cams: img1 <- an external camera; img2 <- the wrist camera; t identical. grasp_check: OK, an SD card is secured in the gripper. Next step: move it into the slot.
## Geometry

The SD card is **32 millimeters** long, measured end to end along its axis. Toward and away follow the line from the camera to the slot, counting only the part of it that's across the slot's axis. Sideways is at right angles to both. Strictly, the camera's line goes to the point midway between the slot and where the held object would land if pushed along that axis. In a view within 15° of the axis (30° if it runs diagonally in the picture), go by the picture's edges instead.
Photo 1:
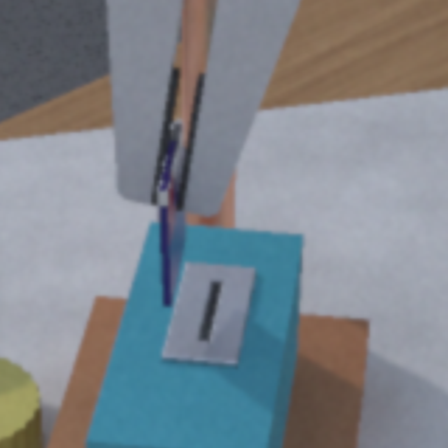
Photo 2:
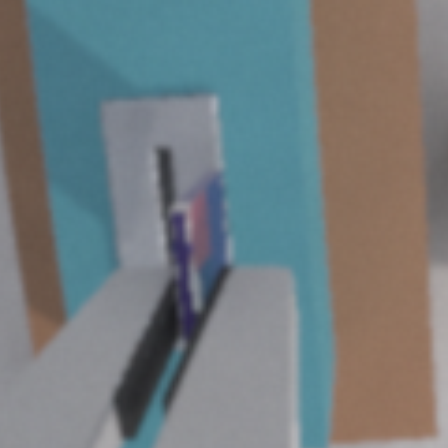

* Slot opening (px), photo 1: [210, 310]
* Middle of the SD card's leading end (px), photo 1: [174, 271]
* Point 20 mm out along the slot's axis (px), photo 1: [212, 233]
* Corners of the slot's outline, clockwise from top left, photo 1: [212, 280], [222, 281], [209, 340], [198, 339]
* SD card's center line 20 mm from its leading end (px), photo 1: [172, 201]
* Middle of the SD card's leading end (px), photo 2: [221, 255]
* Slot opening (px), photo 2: [170, 229]
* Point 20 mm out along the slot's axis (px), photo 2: [147, 280]
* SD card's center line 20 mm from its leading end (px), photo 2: [201, 288]
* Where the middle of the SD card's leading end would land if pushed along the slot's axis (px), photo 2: [228, 234]
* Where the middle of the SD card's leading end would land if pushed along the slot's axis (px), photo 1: [174, 303]

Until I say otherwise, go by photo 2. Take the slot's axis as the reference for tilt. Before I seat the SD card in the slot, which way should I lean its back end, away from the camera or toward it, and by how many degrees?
Away from the camera, by 8 degrees.

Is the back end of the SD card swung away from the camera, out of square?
No

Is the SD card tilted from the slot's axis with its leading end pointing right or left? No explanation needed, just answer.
Right

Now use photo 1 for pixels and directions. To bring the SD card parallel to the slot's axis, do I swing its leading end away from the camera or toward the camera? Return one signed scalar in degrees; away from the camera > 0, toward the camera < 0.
-9

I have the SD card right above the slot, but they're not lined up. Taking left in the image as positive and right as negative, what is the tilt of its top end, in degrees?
2°

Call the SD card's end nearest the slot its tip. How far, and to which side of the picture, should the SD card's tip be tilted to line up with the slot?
2° to the left
